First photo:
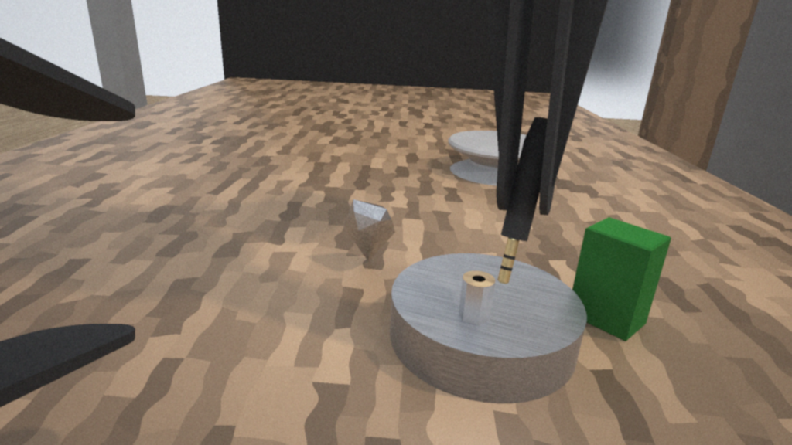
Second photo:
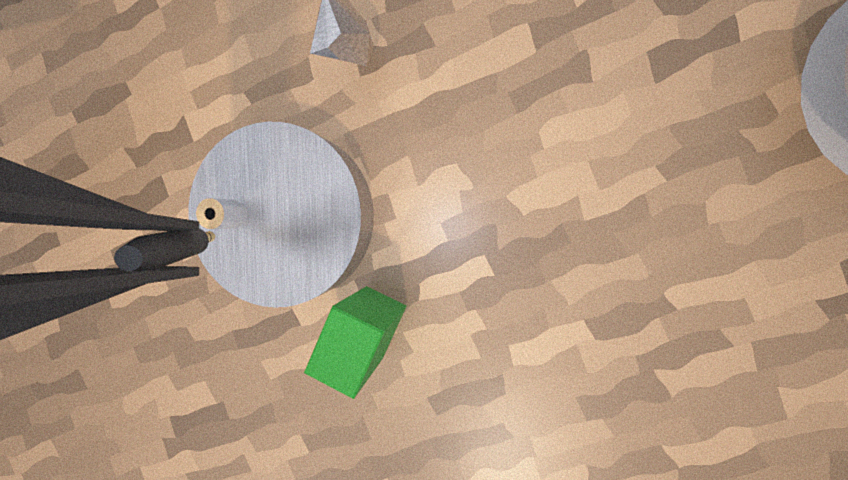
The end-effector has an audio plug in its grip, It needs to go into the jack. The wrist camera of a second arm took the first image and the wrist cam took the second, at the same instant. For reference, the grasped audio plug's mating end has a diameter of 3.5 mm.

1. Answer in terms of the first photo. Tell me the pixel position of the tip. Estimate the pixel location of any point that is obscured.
(502, 282)

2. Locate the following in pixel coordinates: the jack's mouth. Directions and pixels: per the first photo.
(478, 278)

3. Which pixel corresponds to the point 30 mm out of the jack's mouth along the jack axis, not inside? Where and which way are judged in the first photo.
(490, 185)

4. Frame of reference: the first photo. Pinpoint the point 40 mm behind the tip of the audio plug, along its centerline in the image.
(535, 151)

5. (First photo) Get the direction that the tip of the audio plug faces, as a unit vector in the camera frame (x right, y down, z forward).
[-0.21, 0.97, 0.11]

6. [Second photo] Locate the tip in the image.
(210, 236)

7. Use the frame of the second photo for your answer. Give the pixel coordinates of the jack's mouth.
(210, 213)

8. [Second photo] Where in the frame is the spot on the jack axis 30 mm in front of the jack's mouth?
(129, 212)

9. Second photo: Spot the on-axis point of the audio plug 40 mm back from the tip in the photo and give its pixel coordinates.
(150, 252)

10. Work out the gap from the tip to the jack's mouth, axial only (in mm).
0.5 mm

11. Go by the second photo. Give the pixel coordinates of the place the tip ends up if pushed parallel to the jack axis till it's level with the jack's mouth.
(211, 236)

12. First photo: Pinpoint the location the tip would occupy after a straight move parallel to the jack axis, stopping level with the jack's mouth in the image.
(502, 284)

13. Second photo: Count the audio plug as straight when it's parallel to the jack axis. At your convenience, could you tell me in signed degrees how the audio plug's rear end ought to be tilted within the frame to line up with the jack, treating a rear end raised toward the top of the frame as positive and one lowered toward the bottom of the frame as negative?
+3.1°

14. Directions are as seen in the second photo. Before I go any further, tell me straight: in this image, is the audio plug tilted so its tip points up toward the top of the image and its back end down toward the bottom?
Yes

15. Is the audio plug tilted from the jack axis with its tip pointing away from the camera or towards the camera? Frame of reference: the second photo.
away

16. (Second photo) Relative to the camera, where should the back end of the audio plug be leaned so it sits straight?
Away from the camera

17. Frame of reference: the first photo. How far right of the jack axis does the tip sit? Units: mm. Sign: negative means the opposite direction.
7.2

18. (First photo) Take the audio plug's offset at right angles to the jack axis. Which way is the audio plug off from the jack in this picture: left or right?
right

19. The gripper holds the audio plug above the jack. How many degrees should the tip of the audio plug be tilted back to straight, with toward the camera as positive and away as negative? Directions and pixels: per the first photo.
-18.3°

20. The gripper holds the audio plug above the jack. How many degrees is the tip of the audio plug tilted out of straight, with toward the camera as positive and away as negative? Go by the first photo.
+18.3°
